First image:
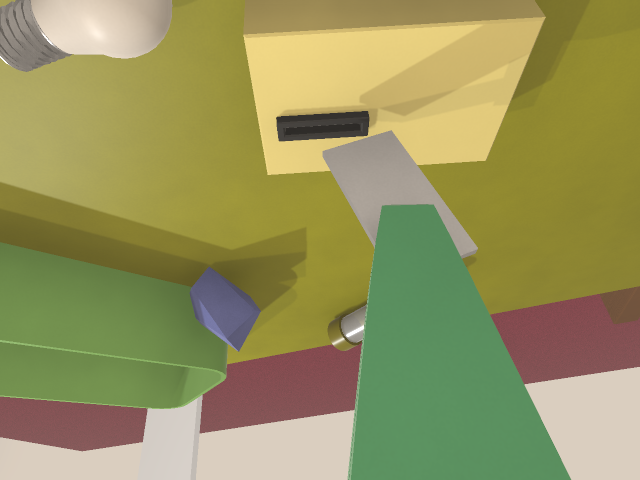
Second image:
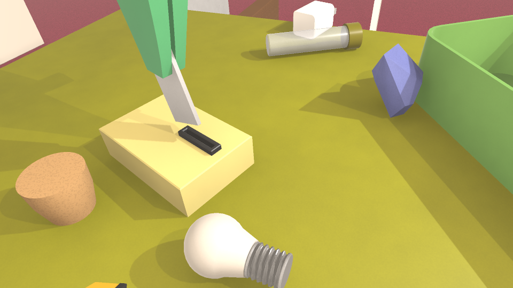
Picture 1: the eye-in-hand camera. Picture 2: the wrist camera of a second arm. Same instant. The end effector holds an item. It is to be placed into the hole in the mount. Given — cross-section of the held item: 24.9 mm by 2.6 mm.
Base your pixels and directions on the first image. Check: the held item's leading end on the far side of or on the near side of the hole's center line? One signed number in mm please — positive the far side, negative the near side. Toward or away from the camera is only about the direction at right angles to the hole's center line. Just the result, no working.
+3.1

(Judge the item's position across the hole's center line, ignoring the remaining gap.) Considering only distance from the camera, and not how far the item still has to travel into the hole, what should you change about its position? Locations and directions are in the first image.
Move it closer to the camera

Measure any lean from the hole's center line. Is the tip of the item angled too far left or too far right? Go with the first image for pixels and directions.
Too far left

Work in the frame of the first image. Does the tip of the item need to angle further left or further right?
Further right

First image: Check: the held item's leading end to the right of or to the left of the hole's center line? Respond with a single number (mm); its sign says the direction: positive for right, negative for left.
+10.5

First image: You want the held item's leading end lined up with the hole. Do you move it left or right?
left
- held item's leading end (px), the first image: [357, 142]
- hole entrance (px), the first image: [323, 130]
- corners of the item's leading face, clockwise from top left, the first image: [322, 150], [391, 129], [390, 135], [322, 156]
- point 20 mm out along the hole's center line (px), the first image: [328, 174]
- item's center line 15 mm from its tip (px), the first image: [377, 173]
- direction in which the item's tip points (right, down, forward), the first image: [-0.38, -0.76, 0.53]
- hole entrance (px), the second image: [198, 137]
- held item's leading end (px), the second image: [187, 122]
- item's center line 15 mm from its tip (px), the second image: [178, 100]
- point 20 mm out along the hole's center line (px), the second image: [192, 110]
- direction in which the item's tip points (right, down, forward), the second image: [0.28, 0.85, 0.45]
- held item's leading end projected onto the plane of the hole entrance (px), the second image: [189, 129]
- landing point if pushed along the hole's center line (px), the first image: [355, 132]

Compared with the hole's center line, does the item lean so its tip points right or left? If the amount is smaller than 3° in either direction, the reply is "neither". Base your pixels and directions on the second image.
right

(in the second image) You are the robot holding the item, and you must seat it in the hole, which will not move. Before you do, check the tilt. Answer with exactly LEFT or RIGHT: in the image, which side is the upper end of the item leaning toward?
LEFT
